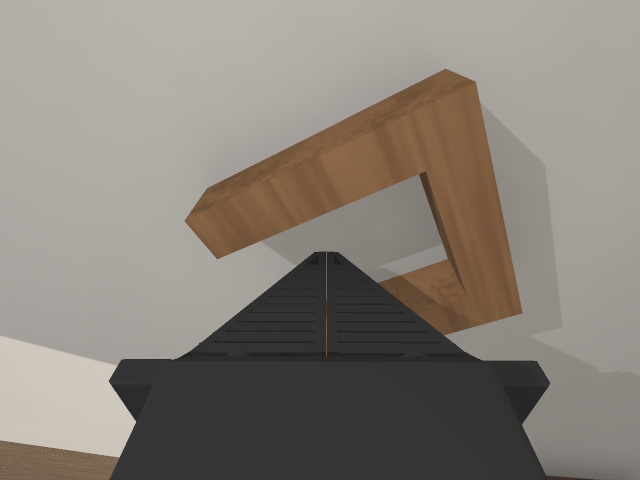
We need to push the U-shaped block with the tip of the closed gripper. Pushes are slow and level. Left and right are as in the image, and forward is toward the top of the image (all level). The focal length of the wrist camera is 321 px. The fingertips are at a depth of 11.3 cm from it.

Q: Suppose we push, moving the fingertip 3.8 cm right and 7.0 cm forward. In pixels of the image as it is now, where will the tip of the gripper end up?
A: (496, 26)

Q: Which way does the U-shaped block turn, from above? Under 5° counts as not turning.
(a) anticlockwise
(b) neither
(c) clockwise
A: c

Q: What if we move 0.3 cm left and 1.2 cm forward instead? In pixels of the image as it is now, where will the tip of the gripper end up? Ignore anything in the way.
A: (318, 235)
